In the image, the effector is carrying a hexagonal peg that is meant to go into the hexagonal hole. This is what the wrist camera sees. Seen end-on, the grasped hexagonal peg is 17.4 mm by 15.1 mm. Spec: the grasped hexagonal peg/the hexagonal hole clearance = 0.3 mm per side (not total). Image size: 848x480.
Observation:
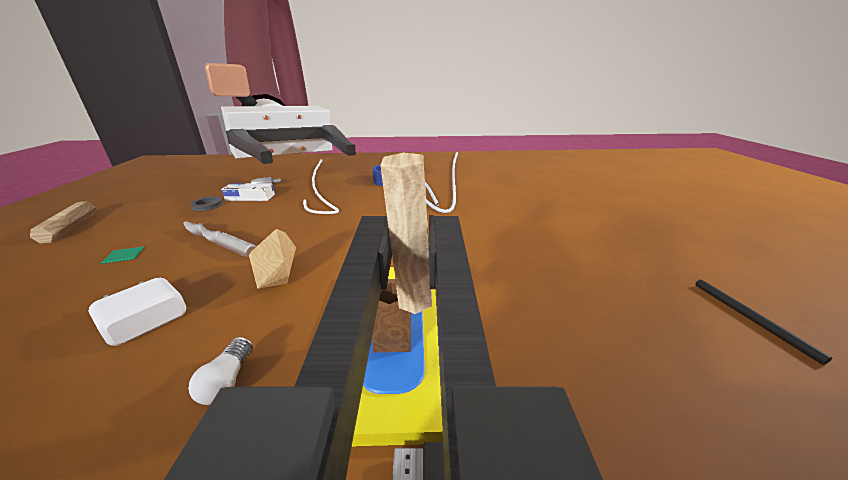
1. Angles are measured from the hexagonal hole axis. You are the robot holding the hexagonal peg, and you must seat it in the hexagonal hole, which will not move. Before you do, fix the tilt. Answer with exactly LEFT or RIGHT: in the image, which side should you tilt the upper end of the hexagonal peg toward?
RIGHT

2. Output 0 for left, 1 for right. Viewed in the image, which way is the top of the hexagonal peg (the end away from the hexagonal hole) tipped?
0

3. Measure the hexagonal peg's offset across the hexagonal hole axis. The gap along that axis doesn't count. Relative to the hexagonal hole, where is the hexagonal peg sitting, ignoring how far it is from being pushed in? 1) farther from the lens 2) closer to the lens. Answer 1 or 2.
2

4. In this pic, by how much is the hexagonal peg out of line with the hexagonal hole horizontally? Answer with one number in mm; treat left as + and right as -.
-12 mm
